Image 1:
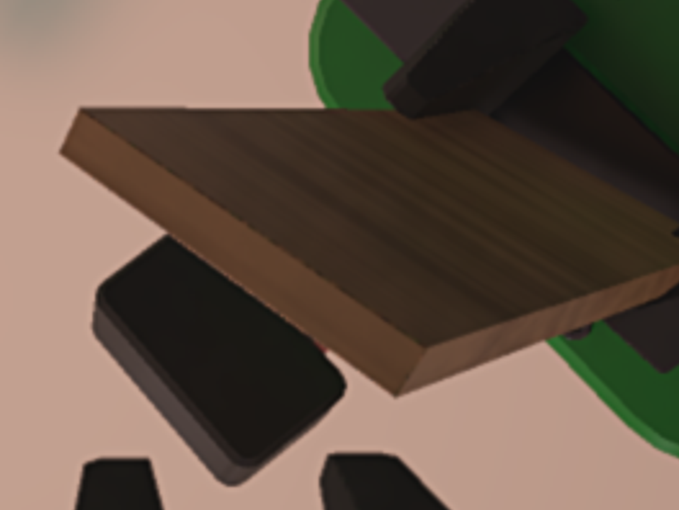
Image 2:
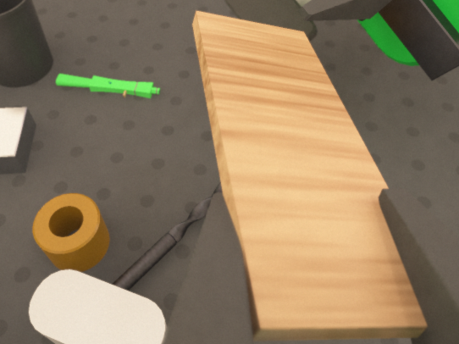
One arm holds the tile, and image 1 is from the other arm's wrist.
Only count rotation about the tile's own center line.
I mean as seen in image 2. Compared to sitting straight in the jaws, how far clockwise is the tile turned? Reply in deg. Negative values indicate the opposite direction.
16

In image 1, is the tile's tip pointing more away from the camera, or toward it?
toward
